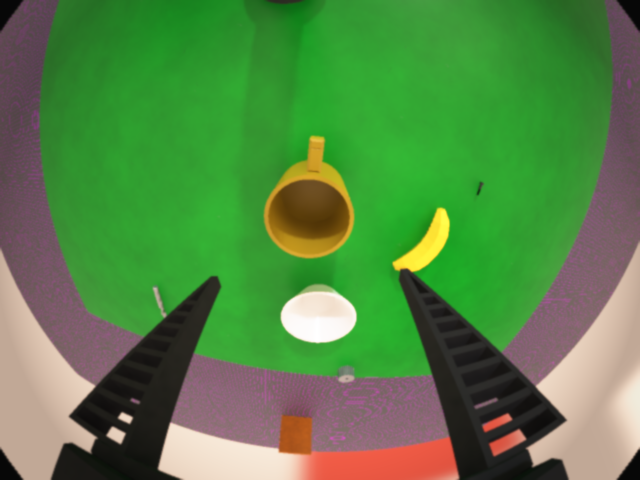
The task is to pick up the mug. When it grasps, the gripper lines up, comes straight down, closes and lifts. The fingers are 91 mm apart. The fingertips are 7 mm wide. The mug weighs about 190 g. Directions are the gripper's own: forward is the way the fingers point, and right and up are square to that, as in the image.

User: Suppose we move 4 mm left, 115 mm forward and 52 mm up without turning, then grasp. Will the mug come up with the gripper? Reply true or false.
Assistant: true
